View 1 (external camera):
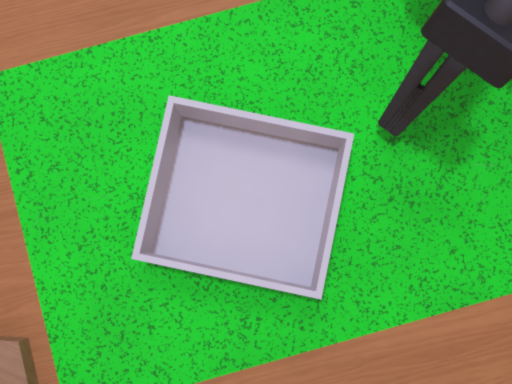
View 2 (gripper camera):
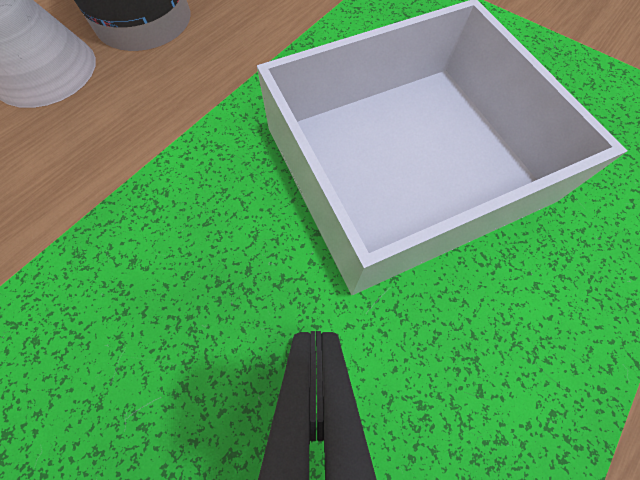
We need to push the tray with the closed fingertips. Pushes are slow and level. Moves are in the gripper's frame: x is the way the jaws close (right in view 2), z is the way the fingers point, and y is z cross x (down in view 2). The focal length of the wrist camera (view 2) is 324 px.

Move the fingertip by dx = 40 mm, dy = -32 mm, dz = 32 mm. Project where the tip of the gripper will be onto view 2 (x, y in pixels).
[409, 226]

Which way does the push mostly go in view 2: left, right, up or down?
up

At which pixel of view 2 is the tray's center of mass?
[413, 146]

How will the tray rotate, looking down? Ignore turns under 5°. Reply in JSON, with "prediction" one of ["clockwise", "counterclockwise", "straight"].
{"prediction": "counterclockwise"}

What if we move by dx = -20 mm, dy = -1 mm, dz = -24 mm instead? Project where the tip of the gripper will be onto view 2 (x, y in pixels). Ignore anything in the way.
[250, 391]
